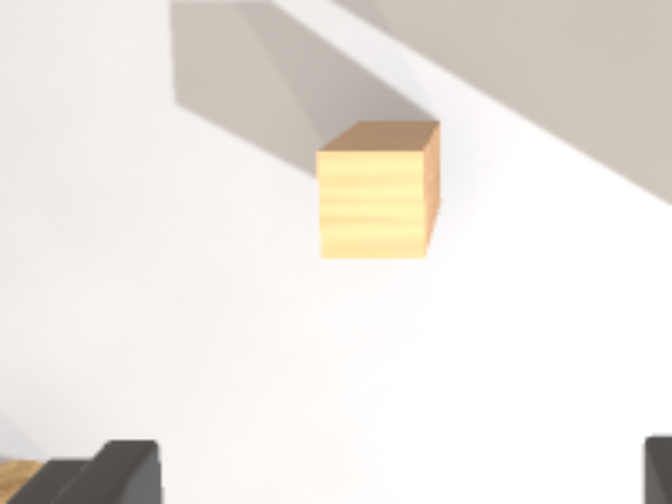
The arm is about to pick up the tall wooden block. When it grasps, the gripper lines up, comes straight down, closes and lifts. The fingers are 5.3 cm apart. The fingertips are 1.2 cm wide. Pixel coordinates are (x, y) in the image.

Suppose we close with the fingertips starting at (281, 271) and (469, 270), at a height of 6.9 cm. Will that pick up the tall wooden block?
No
